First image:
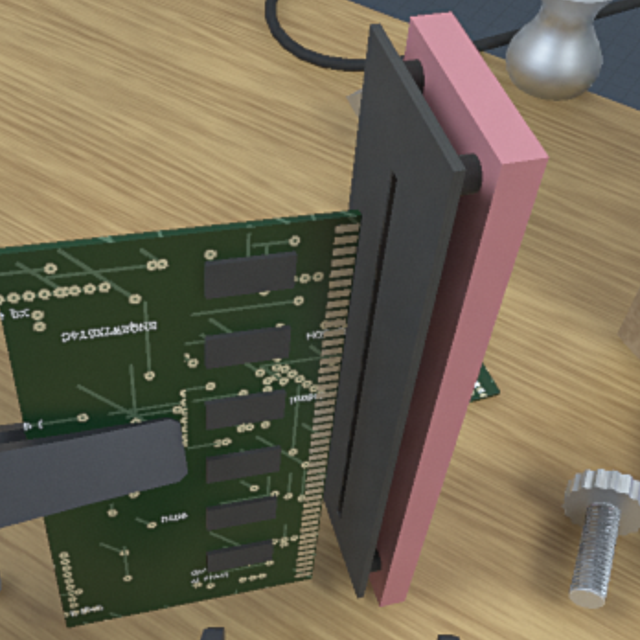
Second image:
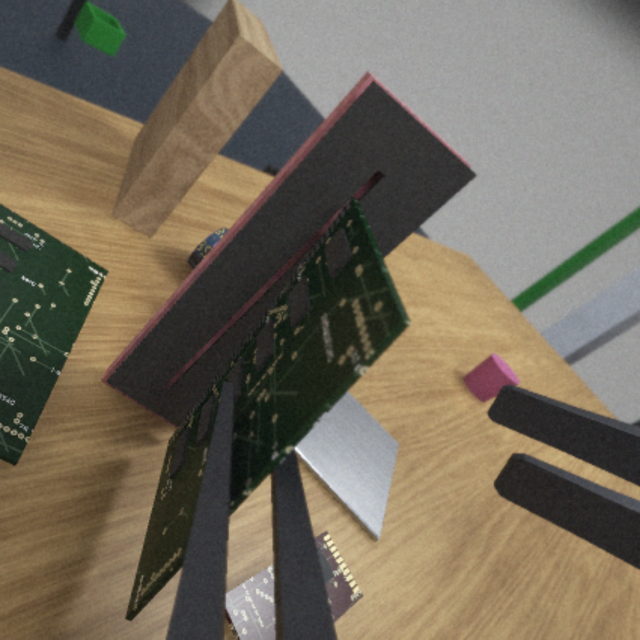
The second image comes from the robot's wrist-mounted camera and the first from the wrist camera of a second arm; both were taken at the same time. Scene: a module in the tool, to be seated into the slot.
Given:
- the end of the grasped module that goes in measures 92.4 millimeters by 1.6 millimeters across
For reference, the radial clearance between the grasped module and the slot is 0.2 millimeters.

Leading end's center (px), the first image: [331, 430]
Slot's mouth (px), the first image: [360, 384]
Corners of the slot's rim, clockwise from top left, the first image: [389, 181], [394, 190], [340, 515], [338, 507]
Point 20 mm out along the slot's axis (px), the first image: [253, 404]
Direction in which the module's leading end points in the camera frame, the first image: [0.96, -0.16, 0.23]
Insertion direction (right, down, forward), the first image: [0.96, -0.19, 0.18]
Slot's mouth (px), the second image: [254, 300]
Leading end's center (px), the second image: [249, 336]
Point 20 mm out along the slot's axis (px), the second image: [248, 344]
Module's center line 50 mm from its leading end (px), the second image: [238, 489]
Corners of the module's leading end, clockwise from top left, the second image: [345, 204], [351, 207], [177, 436], [172, 434]
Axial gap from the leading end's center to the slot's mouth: 6.2 mm
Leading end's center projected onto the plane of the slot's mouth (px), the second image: [251, 323]
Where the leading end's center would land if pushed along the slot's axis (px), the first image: [363, 423]
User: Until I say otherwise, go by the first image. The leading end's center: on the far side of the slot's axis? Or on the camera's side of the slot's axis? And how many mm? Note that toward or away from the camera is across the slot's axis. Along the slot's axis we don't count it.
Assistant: Far side, 2.9 mm
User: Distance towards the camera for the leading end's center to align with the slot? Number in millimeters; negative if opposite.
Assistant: +2.9
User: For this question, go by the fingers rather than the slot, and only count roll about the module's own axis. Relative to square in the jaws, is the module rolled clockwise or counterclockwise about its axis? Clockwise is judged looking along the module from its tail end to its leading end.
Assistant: Clockwise
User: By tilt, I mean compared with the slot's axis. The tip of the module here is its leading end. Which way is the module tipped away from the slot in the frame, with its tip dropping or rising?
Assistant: dropping
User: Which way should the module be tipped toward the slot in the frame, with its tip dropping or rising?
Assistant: rising
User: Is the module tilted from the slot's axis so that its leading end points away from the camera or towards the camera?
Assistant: Away
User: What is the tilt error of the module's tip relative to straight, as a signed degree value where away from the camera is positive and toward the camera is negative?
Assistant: +3°
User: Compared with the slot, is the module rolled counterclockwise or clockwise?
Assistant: Counterclockwise
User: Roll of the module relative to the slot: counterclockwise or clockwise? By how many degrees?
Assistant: Counterclockwise, 7 deg
